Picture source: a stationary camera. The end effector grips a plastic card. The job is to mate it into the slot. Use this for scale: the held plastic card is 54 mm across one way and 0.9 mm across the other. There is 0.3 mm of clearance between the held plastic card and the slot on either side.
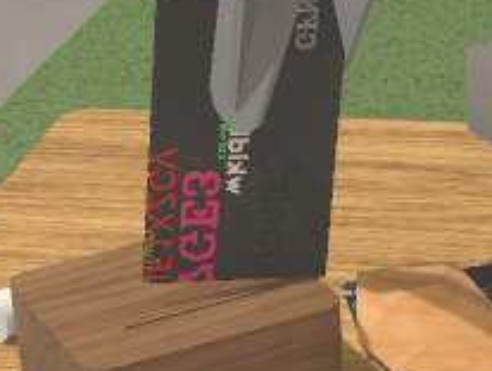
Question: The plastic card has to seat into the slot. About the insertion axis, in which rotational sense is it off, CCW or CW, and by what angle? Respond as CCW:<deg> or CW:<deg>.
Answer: CW:10.6
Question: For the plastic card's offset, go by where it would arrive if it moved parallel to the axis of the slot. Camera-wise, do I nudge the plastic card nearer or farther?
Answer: nearer
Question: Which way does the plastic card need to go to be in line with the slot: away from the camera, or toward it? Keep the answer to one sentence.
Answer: It needs to go toward the camera.
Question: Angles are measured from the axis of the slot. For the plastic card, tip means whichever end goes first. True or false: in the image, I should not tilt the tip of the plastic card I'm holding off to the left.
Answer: True
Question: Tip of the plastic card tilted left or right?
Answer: Left
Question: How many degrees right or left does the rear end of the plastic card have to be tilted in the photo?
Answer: 8.0° left.
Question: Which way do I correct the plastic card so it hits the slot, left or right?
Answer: left
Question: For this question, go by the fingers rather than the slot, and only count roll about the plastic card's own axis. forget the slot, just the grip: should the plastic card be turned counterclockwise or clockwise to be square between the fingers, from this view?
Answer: counterclockwise
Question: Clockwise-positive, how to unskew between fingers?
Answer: -30.6°
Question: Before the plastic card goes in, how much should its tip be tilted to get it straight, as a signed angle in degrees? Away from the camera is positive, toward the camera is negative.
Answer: +2.9°
